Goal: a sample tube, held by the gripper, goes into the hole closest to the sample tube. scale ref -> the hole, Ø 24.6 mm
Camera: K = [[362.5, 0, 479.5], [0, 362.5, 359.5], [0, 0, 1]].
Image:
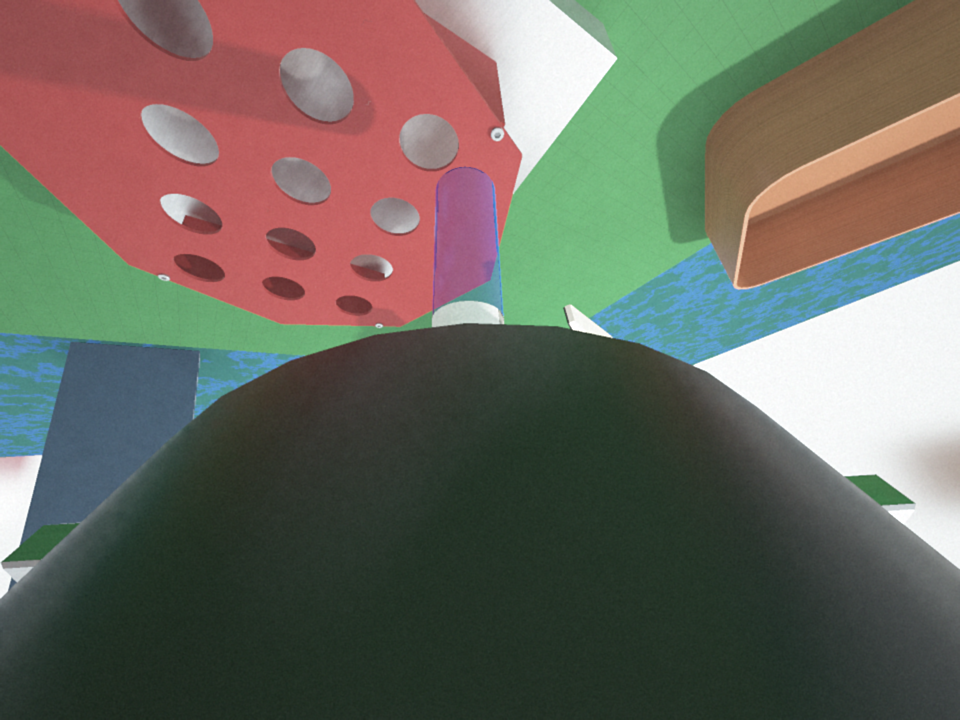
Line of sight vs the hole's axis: 33°
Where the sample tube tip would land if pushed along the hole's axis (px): [462, 132]
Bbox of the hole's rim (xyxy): [399, 114, 458, 171]
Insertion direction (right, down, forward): [-0.06, -0.90, 0.44]
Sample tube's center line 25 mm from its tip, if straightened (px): [468, 243]
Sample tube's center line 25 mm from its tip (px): [466, 244]

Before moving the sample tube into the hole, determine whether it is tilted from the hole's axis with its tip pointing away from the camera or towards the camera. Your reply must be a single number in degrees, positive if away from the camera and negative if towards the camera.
-2

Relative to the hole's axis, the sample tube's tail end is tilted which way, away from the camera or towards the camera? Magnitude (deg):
2° away
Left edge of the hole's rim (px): [399, 144]
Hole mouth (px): [429, 144]
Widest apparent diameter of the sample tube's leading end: 53 px
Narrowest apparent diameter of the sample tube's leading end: 44 px

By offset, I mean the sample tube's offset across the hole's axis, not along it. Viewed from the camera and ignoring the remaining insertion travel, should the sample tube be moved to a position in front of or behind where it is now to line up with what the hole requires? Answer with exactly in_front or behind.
behind

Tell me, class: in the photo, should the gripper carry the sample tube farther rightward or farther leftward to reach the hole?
It should carry it farther leftward.

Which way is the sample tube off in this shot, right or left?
It's off to the right.
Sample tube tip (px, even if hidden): [465, 191]
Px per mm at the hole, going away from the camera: 2.3
